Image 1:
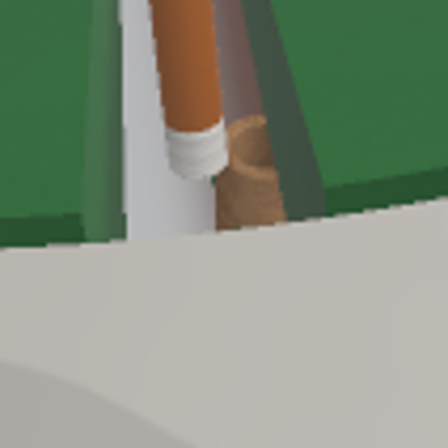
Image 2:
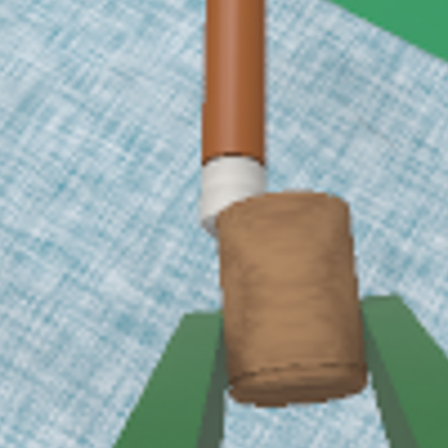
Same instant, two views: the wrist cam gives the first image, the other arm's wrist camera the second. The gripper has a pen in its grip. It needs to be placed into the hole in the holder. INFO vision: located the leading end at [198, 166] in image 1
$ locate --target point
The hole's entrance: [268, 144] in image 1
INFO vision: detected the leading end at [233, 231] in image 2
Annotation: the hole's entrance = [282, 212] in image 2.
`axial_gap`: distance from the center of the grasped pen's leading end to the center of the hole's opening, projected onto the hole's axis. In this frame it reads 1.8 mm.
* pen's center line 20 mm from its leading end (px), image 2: [234, 106]
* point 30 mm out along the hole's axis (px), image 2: [264, 9]
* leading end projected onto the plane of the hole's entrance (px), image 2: [234, 243]
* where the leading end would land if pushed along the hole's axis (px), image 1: [198, 174]

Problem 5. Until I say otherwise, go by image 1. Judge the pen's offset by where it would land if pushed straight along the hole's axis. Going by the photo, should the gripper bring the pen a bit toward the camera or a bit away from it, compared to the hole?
A bit away from the camera, 8.5 mm.

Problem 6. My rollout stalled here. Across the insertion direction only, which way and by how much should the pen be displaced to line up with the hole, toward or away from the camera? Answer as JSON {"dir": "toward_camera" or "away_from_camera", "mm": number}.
{"dir": "away_from_camera", "mm": 8.5}

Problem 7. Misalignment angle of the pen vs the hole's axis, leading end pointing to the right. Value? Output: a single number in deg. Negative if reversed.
+5

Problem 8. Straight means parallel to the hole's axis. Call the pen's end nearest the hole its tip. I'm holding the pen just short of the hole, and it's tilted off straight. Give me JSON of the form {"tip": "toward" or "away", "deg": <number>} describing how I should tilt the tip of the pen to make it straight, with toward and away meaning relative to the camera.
{"tip": "away", "deg": 4}
